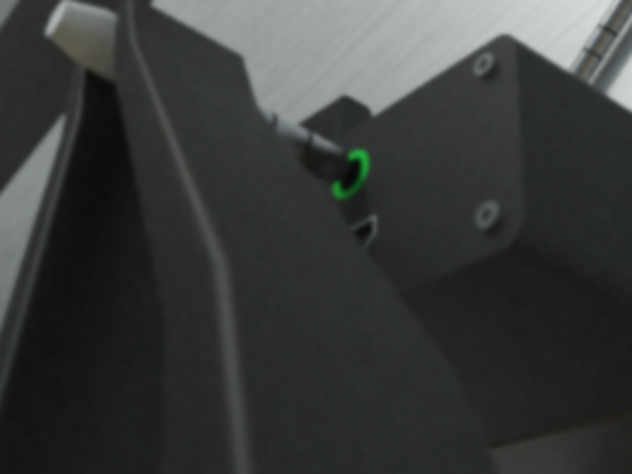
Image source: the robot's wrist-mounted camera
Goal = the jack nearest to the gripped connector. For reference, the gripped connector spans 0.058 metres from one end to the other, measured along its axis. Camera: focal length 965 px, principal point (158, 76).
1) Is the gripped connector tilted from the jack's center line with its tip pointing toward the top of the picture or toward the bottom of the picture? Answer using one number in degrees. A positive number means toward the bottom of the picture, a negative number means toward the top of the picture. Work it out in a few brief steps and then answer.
Tip at (342, 170)
50 mm back along its center line: (98, 40)
If it were straight, that would be at (98, 40)
The difference has a component of 0.4 px toward the top of the picture
At about 6.2 px/mm, that's 0.4 / 6.2 = 0.1 mm
Its rear end leans asin(0.1 / 50) = 0° that way
So: 0
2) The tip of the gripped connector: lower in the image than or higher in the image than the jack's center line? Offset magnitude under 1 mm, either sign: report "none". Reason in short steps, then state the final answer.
Tip at (342, 170), jack at (350, 174)
Gap along the axis ≈ 1.9 mm
Pushed straight in, it lands at (350, 174)
Its miss has a component of 0.2 px toward the bottom of the picture
Scale that way ≈ 5.64 px/mm
Offset = 0.2 / 5.64 = 0.0 mm
So: none
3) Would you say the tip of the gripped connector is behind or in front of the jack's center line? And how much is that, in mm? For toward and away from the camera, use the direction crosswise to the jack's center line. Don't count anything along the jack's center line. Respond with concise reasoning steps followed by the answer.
Tip at (342, 170), jack at (350, 174)
Gap along the axis ≈ 1.9 mm
Pushed straight in, it lands at (350, 174)
Its miss has a component of 0.1 px toward the viewer
Scale that way ≈ 2.88 px/mm
Offset = 0.1 / 2.88 = 0.0 mm
So: 0.0 mm
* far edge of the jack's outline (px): (342, 169)
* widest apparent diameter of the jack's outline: 38 px
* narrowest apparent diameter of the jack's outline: 19 px
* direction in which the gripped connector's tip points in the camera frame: [0.84, 0.45, 0.30]
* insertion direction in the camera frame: [0.84, 0.45, 0.30]
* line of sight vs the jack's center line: 60°
